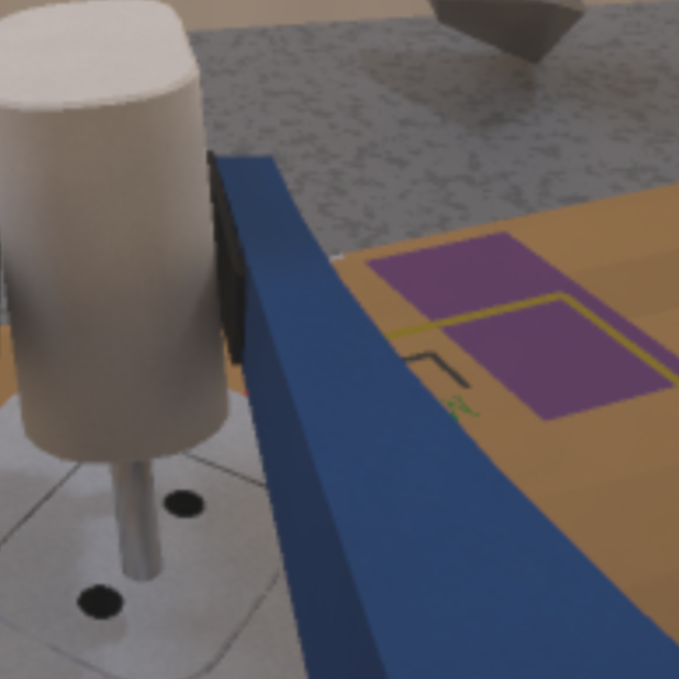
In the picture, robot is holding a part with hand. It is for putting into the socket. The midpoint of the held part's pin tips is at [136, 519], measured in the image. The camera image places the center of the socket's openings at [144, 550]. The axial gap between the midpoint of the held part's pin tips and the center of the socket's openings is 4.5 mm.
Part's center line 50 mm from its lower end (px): [91, 101]
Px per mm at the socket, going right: 8.8
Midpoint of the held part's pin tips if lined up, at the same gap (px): [144, 518]
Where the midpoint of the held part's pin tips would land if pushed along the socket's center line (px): [136, 551]

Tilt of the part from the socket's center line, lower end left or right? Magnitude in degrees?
Right, 7 degrees

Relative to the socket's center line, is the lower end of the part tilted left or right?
Right

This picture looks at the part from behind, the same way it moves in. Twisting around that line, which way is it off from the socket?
Counterclockwise.

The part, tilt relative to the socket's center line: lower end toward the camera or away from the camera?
Toward

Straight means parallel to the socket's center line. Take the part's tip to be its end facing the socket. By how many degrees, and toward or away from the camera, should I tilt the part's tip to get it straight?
6 degrees, away from the camera.

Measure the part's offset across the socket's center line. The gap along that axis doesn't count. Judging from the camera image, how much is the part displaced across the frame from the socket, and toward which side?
0.9 mm toward the left

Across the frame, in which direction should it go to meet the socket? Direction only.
right
